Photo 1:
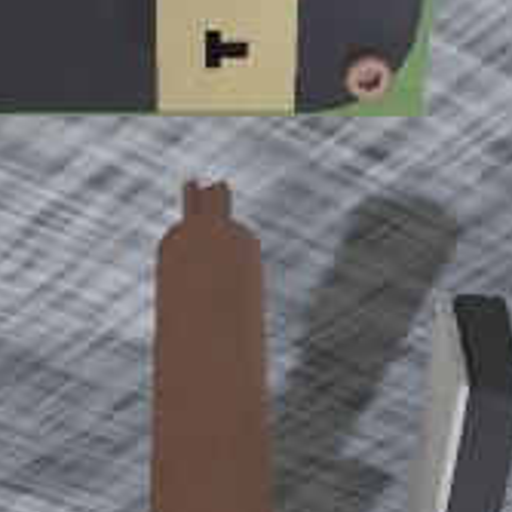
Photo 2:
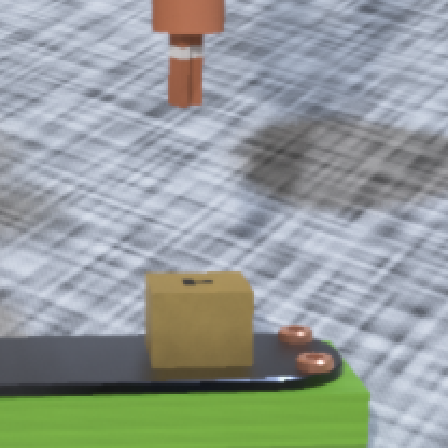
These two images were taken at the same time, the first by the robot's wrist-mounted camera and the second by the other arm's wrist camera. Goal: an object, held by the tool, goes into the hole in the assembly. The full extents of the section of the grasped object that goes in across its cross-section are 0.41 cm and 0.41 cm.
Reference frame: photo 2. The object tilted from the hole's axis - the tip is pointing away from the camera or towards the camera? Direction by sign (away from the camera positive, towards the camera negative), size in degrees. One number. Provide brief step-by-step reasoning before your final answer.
If it were straight, the object would be seen about 85° from end-on
It's seen about 82° from end-on
Its tail end leans 85 - 82 = 3° towards the camera, so its tip points away from the camera
So: 3
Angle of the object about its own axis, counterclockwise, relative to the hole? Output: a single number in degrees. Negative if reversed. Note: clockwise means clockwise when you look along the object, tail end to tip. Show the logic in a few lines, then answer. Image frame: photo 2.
Across its tip, its midline runs from (174, 106) to (199, 104)
Matched to the hole, that would run from (173, 105) to (201, 105)
So it's rolled about 21° counterclockwise
So: 21
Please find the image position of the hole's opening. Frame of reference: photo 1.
(226, 49)
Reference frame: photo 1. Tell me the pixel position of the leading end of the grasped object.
(209, 192)
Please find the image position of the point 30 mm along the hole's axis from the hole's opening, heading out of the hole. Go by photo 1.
(228, 208)
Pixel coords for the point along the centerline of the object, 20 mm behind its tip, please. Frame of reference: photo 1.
(210, 327)
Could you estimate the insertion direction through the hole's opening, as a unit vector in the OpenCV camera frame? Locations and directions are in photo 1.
[0.00, -0.73, 0.69]
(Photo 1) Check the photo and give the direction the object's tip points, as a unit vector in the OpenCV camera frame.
[0.00, -0.77, 0.64]
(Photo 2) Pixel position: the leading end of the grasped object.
(187, 105)
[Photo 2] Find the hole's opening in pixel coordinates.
(197, 282)
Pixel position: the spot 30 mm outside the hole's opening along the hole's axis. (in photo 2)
(199, 76)
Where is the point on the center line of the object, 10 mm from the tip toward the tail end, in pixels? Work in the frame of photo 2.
(188, 33)
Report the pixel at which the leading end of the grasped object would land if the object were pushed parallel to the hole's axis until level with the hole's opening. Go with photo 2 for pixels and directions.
(186, 283)
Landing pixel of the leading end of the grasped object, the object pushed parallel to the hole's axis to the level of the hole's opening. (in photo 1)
(209, 56)
